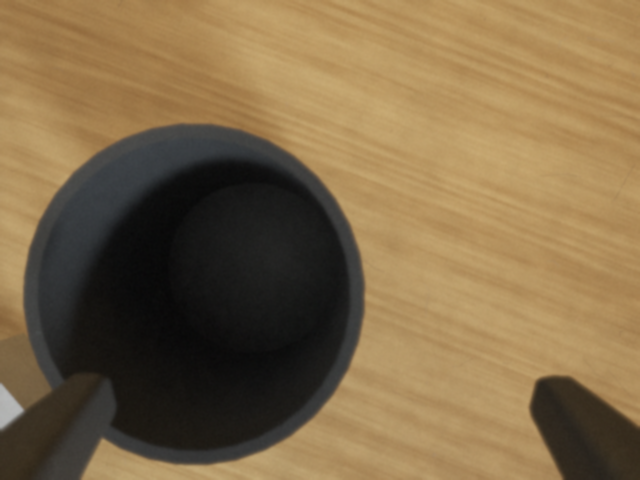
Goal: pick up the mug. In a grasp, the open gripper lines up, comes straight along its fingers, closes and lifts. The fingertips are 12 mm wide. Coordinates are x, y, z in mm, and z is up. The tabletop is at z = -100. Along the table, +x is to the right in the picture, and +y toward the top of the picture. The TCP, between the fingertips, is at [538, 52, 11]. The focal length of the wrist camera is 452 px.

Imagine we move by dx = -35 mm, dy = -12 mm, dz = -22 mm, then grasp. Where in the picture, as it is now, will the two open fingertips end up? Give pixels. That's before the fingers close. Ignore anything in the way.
[15, 409] and [350, 410]

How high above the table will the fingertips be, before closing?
89 mm

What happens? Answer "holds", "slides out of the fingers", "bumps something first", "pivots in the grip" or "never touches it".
slides out of the fingers

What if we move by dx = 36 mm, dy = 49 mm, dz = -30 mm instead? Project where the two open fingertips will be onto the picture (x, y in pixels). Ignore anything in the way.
[299, 169] and [615, 169]

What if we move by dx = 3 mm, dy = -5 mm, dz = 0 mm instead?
[127, 416] and [546, 418]

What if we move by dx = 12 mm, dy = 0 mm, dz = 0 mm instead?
[172, 392] and [592, 394]

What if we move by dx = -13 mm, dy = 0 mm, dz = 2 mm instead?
[40, 396] and [469, 398]
